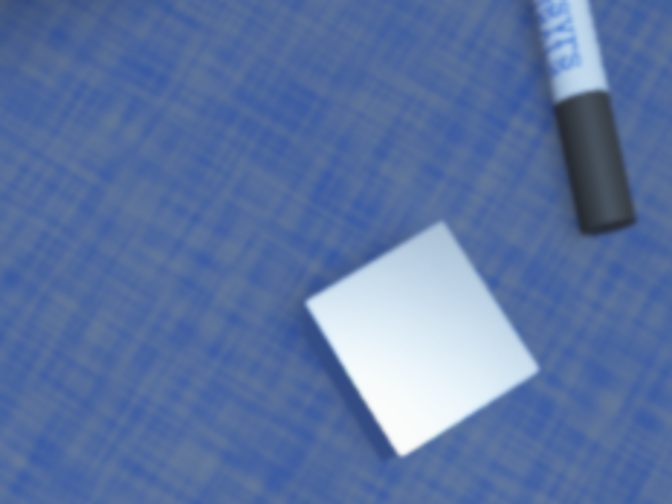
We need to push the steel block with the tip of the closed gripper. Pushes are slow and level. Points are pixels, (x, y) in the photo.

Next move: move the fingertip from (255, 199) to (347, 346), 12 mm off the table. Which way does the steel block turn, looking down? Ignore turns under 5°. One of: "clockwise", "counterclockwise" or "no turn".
counterclockwise
